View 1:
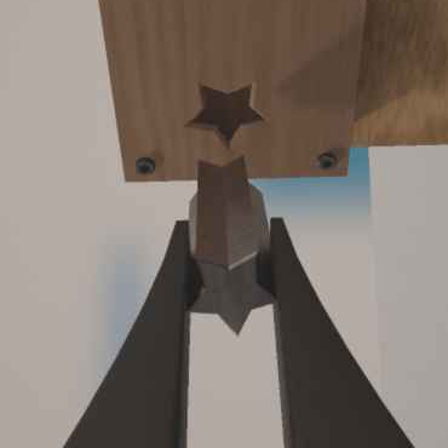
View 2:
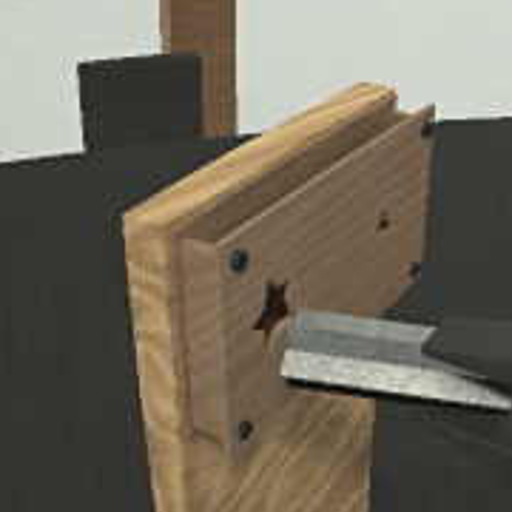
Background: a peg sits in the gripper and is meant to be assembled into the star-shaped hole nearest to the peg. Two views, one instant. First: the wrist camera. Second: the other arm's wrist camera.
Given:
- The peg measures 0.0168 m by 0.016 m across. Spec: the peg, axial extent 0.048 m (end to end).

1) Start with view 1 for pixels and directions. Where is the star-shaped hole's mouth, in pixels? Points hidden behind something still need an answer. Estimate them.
(228, 114)

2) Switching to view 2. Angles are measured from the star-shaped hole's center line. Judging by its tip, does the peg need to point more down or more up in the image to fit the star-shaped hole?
up

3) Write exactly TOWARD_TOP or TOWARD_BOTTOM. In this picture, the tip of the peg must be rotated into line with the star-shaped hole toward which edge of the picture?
TOWARD_TOP

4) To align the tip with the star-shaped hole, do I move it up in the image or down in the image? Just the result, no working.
Up

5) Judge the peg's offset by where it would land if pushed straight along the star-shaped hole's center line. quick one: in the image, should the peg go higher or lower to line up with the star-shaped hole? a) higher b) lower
a

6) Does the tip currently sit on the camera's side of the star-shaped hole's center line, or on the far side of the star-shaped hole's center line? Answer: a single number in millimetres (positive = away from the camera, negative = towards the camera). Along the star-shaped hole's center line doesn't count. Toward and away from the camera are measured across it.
-10

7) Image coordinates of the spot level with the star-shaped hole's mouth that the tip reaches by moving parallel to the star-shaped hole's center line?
(245, 332)

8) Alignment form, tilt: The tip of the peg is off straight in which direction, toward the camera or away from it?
The tip is off straight by 17° toward the camera.

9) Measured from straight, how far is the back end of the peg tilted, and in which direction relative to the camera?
17°, away from the camera

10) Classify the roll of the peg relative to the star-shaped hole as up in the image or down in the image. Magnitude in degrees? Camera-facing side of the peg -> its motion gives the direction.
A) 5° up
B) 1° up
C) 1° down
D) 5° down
D

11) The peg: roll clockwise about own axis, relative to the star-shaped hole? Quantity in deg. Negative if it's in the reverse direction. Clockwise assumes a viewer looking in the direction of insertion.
-5

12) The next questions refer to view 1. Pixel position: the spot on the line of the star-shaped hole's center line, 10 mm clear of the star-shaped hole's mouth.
(229, 140)

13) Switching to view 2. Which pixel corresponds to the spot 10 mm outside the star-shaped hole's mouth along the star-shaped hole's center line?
(314, 324)

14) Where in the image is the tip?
(287, 348)

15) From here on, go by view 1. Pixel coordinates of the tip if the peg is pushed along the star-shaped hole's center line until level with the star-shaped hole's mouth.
(223, 155)

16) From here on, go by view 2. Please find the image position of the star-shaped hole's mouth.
(276, 311)

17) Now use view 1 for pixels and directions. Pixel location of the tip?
(224, 185)

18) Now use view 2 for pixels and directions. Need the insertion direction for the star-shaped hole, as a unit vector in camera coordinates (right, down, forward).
[-0.89, -0.32, 0.33]
